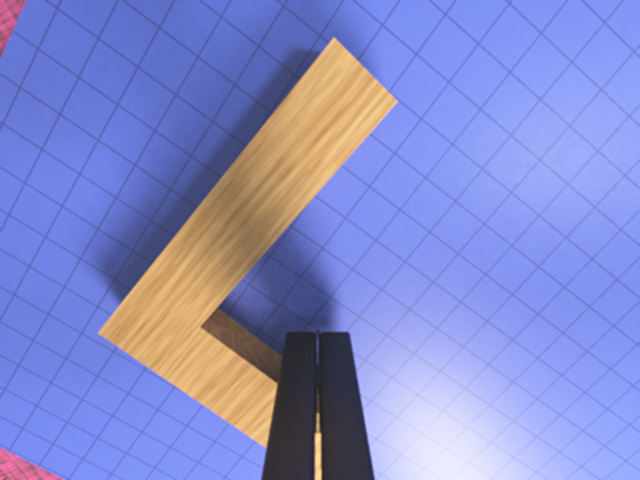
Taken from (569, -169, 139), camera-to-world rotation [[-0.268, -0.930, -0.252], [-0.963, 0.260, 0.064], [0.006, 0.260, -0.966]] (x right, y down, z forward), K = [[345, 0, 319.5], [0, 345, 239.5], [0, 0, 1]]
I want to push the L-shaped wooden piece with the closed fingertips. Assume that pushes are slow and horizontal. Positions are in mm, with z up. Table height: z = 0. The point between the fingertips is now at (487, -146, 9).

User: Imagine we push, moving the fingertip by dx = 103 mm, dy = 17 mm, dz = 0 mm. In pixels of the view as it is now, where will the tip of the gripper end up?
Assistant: (195, 117)

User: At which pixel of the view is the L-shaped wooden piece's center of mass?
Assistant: (253, 298)

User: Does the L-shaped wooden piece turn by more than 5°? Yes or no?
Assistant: Yes
